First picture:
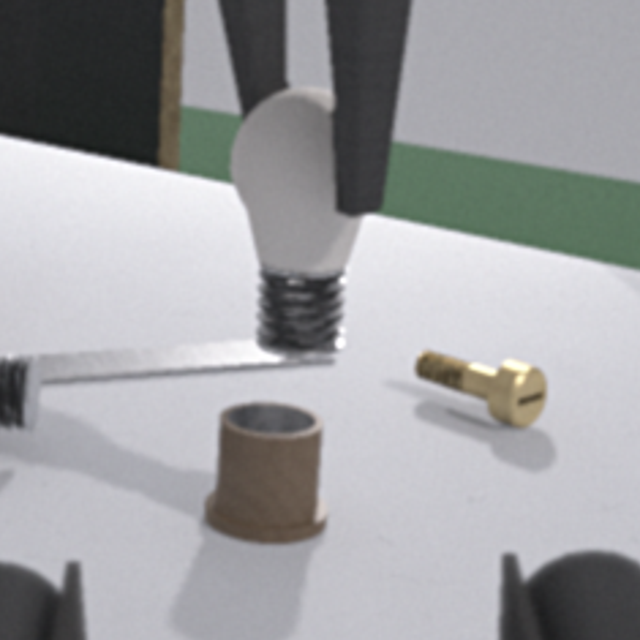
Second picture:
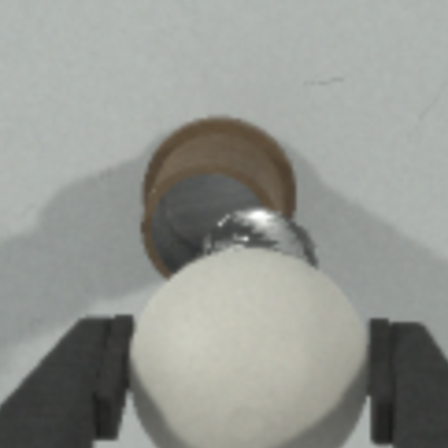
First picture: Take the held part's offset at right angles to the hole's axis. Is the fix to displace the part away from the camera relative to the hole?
Yes
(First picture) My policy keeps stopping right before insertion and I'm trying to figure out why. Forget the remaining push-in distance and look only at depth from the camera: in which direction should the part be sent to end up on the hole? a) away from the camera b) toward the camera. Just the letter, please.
a
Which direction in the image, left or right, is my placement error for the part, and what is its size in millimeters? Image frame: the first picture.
Right, 4.3 mm
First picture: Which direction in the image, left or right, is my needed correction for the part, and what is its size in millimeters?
Left, 4.3 mm
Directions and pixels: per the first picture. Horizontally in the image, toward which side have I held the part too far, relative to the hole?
The right.
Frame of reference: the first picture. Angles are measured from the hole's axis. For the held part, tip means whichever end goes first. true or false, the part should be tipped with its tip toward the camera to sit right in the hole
true
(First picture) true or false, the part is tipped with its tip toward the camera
false
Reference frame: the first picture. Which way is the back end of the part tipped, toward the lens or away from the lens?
Toward the lens
